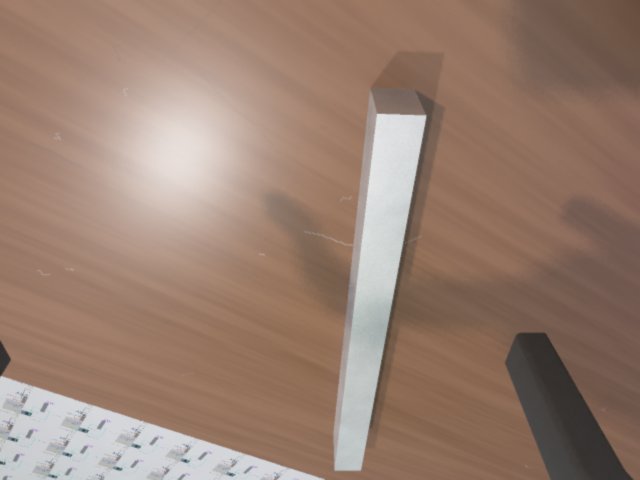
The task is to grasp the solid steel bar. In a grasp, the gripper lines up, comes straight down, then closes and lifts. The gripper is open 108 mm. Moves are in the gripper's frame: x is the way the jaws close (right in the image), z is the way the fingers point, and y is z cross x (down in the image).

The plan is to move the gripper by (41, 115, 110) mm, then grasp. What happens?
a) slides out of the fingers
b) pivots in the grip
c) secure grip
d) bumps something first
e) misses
c
